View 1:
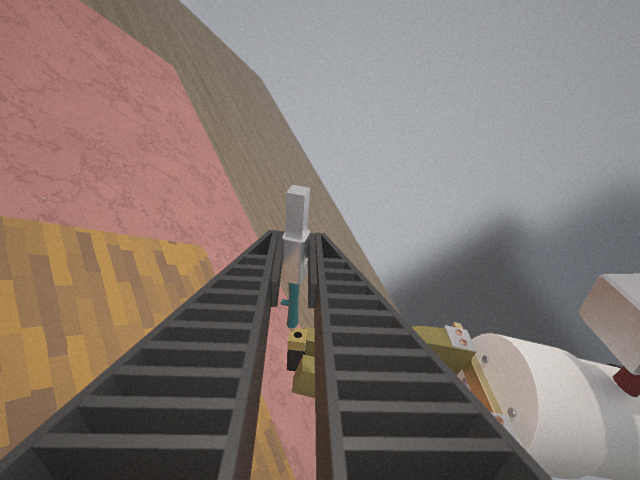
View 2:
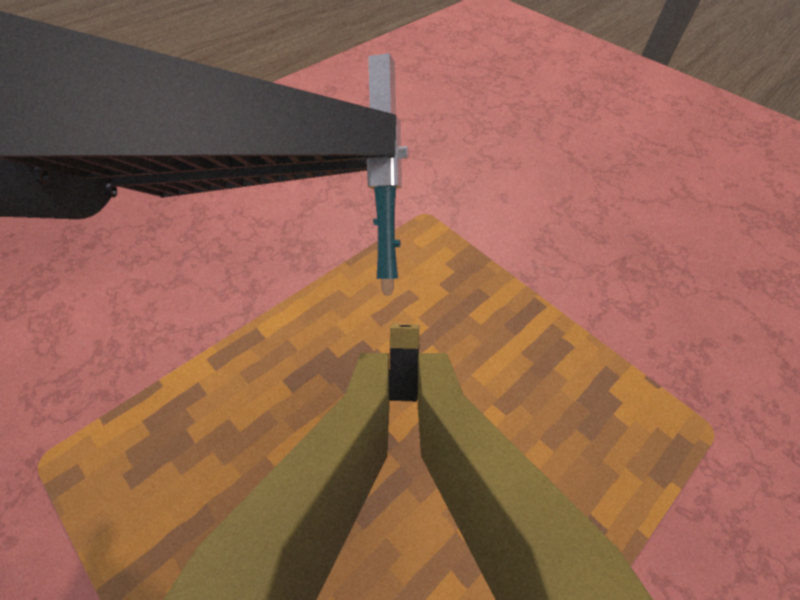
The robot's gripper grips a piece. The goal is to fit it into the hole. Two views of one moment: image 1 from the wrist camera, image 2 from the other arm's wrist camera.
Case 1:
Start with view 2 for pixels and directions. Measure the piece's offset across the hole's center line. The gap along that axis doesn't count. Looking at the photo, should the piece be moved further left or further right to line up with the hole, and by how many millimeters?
Further right, 6 mm
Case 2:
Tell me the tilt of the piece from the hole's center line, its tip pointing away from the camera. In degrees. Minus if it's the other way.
0
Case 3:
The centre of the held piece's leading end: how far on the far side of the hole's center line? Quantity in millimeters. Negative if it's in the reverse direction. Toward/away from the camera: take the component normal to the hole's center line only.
+3
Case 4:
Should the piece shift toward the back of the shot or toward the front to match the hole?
Toward the front
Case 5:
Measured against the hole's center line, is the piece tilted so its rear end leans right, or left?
left
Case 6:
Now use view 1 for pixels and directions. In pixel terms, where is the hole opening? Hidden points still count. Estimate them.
x=297, y=334
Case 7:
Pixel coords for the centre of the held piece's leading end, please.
x=292, y=330
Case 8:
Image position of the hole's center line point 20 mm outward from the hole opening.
x=299, y=306
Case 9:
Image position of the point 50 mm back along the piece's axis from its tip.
x=295, y=246
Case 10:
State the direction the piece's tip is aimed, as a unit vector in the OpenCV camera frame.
[-0.08, 0.82, 0.56]
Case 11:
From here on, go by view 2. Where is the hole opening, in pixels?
x=405, y=326
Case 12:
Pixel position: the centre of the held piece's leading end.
x=387, y=295
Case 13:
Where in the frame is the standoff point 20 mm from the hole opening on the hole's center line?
x=406, y=264
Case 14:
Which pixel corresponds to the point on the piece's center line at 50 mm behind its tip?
x=383, y=140
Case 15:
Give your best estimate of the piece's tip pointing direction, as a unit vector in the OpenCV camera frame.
[0.02, 1.00, 0.10]
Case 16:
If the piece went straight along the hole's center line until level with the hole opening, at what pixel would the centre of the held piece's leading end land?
x=387, y=324
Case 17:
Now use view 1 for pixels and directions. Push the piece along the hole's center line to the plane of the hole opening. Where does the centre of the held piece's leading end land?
x=291, y=343
